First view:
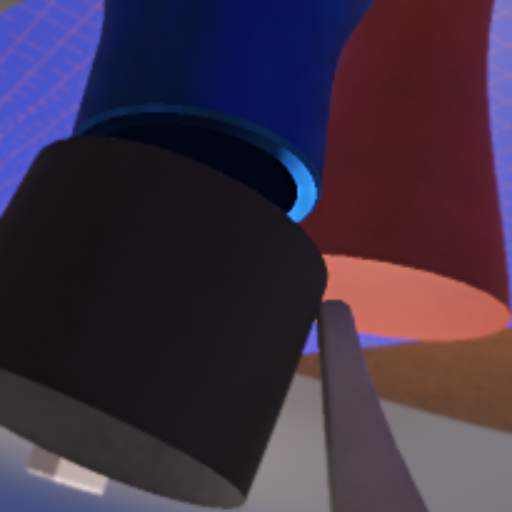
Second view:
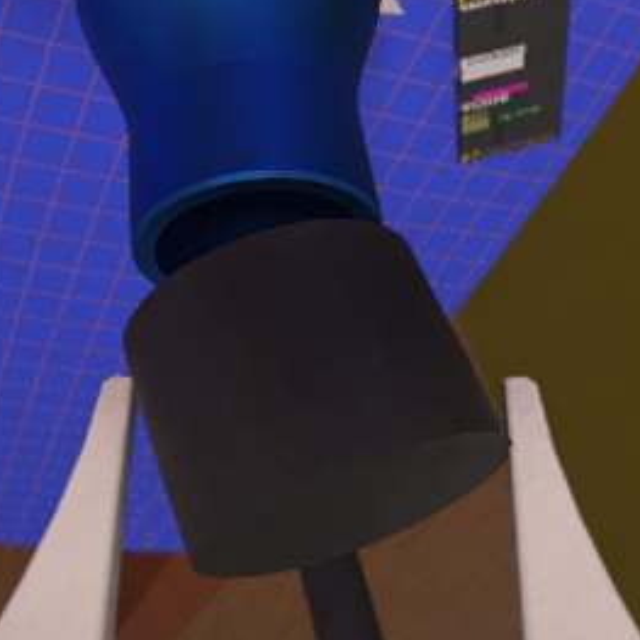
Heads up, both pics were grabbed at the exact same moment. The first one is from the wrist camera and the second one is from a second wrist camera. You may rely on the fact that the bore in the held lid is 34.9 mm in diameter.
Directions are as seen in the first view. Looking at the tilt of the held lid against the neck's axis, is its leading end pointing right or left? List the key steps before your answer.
Leading end at (176, 231)
20 mm back along its center line: (110, 372)
If it were straight, that would be at (144, 382)
The difference has a component of 36.1 px left
At about 8.8 px/mm, that's 36.1 / 8.8 = 4.1 mm
Its tail end leans asin(4.1 / 20) = 12° that way, so its leading end points right
Answer: right
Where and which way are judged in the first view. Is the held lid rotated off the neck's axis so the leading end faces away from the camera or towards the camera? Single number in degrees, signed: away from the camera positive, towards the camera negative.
-1
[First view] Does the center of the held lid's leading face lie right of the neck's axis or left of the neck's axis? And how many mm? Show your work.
Leading end at (176, 231), neck at (192, 182)
Gap along the axis ≈ 8.4 mm
Pushed straight on, it lands at (188, 174)
Its miss has a component of 5.4 px left
Scale that way ≈ 7.75 px/mm
Offset = 5.4 / 7.75 = 0.7 mm
Answer: 0.7 mm left
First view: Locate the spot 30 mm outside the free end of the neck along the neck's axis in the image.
(147, 400)
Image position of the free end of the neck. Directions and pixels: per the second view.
(258, 250)
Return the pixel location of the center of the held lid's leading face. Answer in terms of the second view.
(271, 311)
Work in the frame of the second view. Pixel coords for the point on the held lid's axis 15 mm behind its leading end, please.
(313, 413)
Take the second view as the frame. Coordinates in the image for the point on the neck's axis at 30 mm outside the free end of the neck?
(290, 466)
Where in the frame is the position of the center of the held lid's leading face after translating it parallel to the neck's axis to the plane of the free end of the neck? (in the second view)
(264, 256)
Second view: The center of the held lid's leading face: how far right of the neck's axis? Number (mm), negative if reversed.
0.6
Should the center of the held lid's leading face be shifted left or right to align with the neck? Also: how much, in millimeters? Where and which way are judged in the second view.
0.6 mm left
